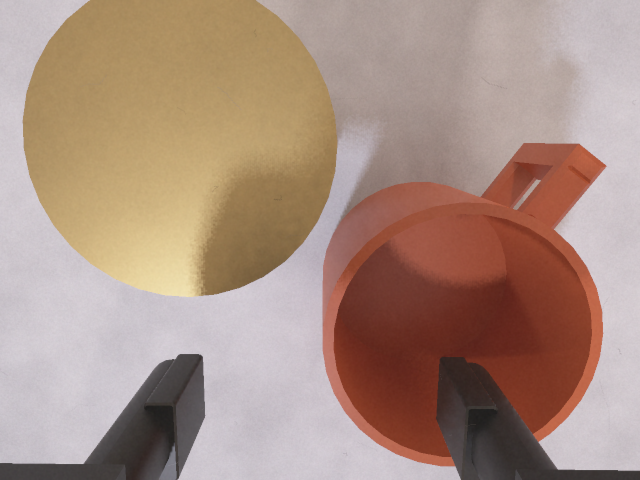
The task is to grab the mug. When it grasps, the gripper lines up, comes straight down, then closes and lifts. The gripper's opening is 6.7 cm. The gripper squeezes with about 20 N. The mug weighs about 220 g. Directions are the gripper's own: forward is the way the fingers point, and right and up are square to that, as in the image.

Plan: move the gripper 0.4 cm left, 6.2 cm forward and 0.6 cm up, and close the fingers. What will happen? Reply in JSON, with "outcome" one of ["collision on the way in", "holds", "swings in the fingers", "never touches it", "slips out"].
{"outcome": "holds"}

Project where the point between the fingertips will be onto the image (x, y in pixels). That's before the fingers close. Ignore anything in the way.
[311, 301]

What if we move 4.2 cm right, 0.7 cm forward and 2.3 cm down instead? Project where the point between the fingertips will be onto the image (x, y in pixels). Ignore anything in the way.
[456, 447]

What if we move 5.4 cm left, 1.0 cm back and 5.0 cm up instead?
[108, 217]

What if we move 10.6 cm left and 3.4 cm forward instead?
[23, 338]

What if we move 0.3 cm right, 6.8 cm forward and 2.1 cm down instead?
[327, 356]

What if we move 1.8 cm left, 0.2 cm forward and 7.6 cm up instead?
[254, 116]

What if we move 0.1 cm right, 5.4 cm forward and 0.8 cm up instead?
[323, 303]

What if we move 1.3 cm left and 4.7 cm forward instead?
[286, 327]
